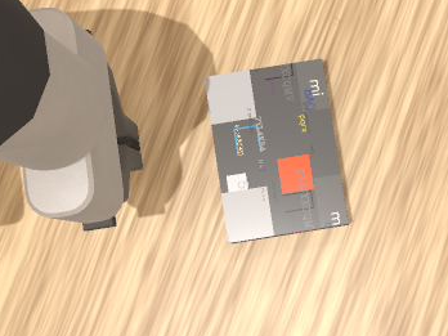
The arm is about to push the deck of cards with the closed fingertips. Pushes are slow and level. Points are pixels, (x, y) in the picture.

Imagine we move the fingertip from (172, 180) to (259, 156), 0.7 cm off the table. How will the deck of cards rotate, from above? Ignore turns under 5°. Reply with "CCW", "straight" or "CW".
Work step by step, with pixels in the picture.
In the picture, it goes mostly right.
The center of mass is at (277, 151).
The push's line passes through the center of mass.
Pushing right, through the center of mass, slides it with almost no turn.
Answer: straight
